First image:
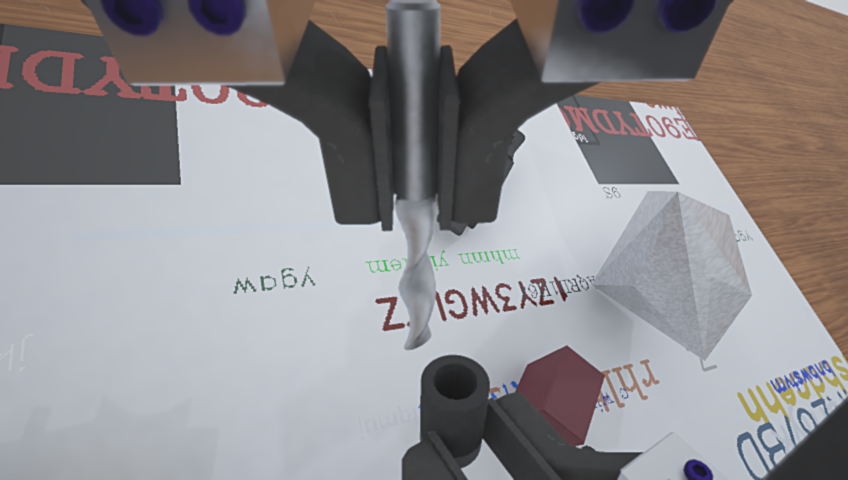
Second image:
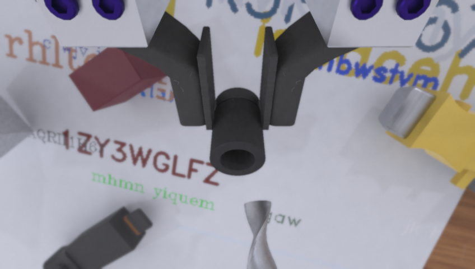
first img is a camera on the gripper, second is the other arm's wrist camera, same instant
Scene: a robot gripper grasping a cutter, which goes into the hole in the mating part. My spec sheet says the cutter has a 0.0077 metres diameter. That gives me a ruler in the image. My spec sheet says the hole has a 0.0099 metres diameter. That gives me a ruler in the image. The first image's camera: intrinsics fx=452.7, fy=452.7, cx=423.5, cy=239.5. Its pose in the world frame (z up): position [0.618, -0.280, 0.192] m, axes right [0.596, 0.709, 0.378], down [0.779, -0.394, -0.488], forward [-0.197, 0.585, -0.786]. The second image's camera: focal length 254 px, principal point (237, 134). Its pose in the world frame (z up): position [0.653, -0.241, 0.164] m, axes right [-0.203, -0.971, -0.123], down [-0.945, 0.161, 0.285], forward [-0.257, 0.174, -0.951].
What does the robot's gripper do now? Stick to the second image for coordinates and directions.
Shift the cutter 5.2 mm to the left and 7.7 mm toward the viewer. Then push it straight in.
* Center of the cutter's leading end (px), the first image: (417, 340)
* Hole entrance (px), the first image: (455, 380)
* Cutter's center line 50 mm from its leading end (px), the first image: (414, 121)
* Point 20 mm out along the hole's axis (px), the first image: (460, 316)
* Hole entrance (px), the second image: (237, 161)
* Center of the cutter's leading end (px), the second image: (257, 203)
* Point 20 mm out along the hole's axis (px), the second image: (237, 231)
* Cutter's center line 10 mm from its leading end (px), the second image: (260, 240)
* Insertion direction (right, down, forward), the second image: [0.00, -0.73, 0.68]
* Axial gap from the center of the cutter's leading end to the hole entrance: 9.1 mm
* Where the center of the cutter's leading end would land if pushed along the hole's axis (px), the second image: (255, 175)
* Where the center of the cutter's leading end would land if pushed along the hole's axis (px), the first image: (417, 367)
